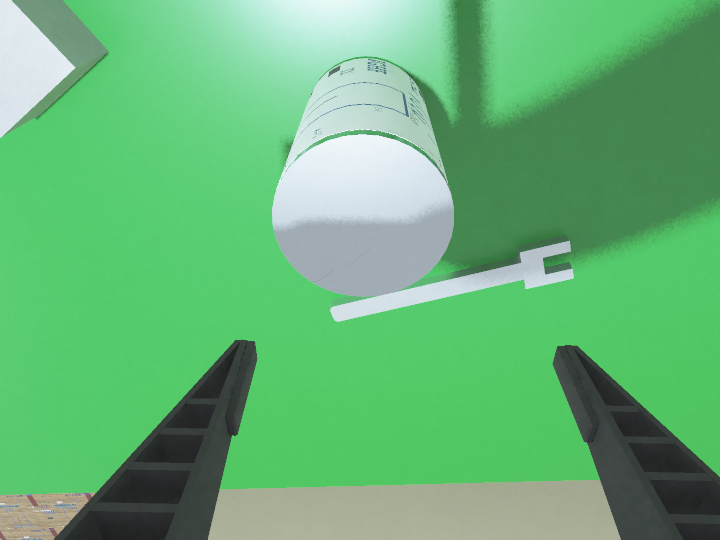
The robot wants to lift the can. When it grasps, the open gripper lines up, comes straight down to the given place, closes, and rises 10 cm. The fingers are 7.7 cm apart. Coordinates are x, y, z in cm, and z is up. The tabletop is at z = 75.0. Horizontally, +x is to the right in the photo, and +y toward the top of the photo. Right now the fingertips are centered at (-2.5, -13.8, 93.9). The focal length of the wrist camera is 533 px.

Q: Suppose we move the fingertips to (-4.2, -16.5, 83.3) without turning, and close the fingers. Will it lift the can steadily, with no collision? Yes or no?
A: No

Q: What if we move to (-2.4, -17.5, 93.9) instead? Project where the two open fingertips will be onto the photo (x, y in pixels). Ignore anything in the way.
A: (273, 443) and (532, 448)

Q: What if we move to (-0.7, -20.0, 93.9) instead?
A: (330, 496) and (568, 501)
